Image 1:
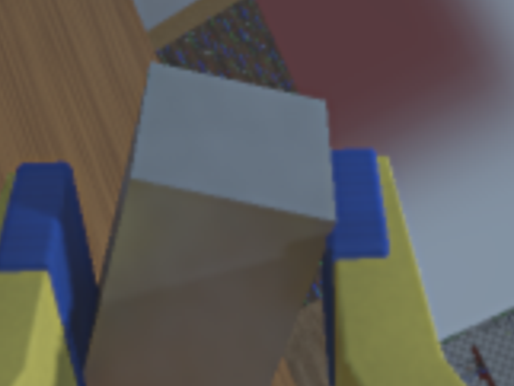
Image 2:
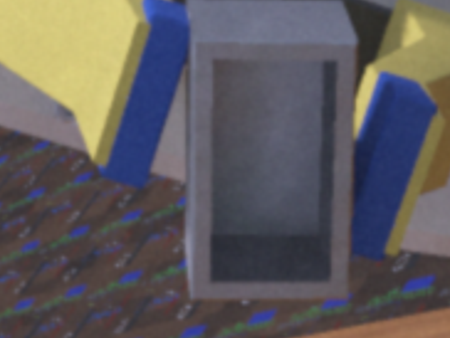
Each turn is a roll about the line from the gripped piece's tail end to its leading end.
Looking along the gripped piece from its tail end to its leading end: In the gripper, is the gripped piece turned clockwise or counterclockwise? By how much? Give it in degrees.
Clockwise, 17.8 degrees
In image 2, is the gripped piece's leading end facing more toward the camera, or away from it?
Toward
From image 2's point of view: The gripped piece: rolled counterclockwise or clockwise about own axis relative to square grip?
Counterclockwise
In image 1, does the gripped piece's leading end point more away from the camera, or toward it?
Away
